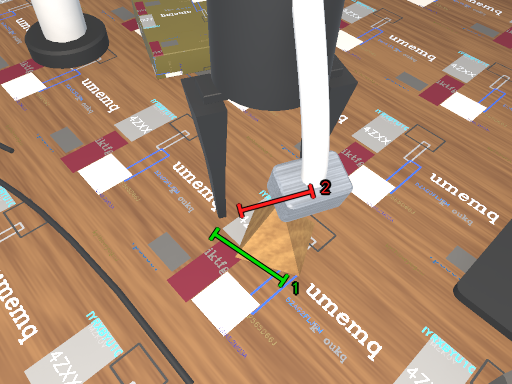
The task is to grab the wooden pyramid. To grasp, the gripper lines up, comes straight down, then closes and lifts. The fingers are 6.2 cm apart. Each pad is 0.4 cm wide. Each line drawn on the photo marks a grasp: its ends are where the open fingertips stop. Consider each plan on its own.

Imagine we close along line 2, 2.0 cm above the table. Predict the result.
A finger catches its edge, and pushes it aside.

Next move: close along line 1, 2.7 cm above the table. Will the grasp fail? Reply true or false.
true
